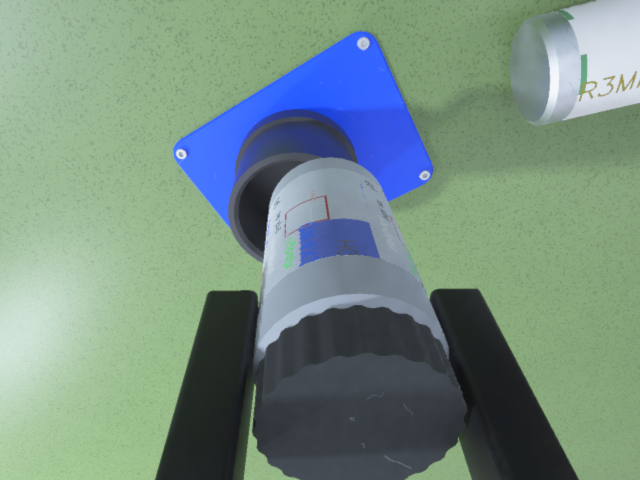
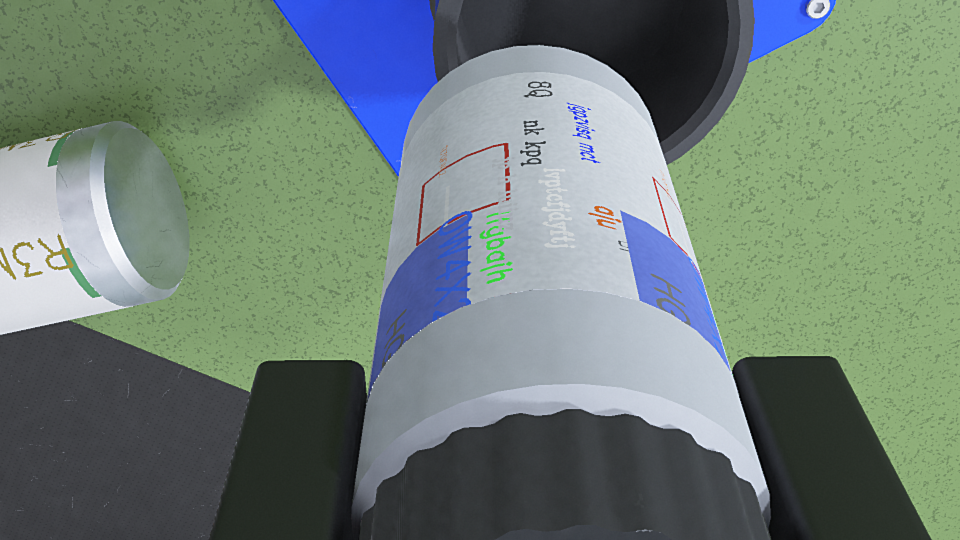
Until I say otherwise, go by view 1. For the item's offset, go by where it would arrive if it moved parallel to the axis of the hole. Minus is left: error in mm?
12 mm

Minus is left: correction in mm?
-12 mm

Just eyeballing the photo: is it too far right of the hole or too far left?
It's too far right.

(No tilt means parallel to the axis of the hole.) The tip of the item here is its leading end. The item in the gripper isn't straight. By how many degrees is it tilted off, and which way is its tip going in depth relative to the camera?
2°, tip away from the camera

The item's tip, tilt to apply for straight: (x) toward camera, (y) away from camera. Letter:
x

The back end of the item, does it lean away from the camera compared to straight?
No

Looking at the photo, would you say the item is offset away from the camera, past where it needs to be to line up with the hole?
No

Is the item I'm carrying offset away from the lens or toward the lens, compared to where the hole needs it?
It's offset toward the lens.
